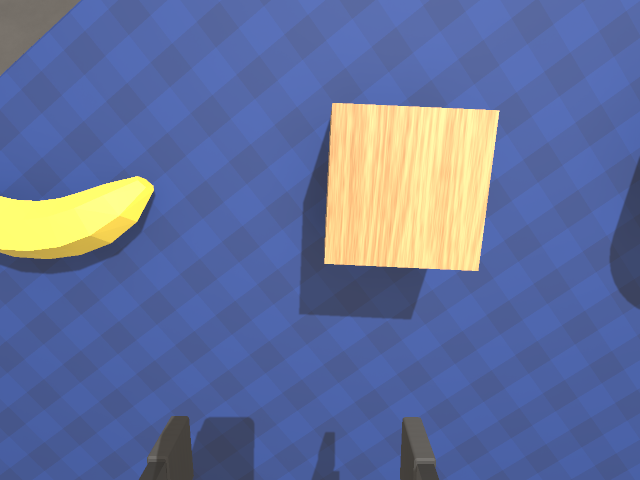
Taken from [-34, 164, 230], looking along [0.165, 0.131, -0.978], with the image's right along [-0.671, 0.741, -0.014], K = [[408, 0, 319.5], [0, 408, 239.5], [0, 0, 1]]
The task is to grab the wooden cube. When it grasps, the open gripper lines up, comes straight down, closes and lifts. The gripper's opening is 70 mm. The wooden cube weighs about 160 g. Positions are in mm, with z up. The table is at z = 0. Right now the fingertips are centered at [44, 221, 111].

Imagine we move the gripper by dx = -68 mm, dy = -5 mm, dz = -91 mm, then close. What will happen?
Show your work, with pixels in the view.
Open fingertips: [320, 237] and [454, 237]
Their height above the table: 20 mm
Way in: clear.
The fingers overlap it by 44 mm from their tips.
Width at the pads: 64 mm
Once gripped, the pads press on it head-on.
Weight: about 160 g
Center of mass: [394, 184], 29 mm horizontally from the middle of where it's gripped
The pads can hold that.
Answer: It's held firmly, and lifts cleanly.

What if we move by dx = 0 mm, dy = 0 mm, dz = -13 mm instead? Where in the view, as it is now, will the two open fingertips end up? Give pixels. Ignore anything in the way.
[203, 422] and [394, 423]

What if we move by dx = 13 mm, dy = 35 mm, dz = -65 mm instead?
[270, 413] and [408, 414]
